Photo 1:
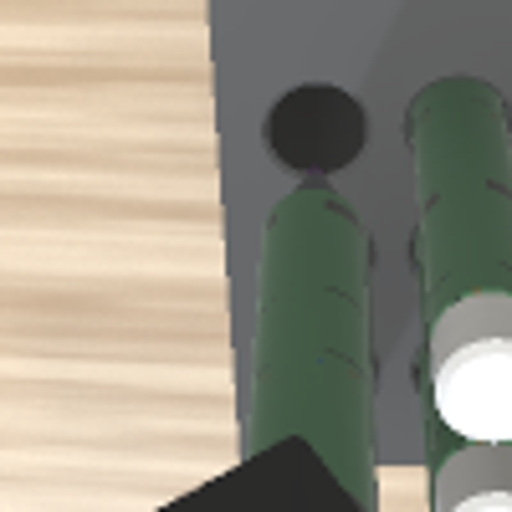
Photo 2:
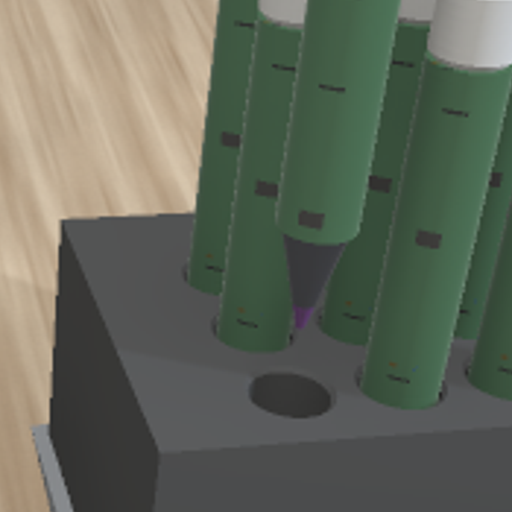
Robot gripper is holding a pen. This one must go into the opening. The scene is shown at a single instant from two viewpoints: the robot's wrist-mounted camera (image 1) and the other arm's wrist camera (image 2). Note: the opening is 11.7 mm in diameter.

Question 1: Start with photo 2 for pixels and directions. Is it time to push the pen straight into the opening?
Yes. It's lined up and straight, so guide it straight in.
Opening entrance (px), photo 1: (317, 131)
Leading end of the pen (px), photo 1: (314, 170)
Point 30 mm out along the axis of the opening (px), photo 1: (316, 251)
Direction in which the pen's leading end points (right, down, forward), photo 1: [0.00, -0.41, 0.91]
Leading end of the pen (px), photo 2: (299, 326)
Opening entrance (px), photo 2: (290, 391)
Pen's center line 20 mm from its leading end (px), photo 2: (321, 196)
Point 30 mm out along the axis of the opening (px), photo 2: (321, 201)
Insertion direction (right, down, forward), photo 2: [-0.03, 0.85, 0.52]
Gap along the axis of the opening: 10.9 mm
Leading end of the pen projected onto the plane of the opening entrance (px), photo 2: (289, 392)
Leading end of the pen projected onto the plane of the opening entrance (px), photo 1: (315, 130)
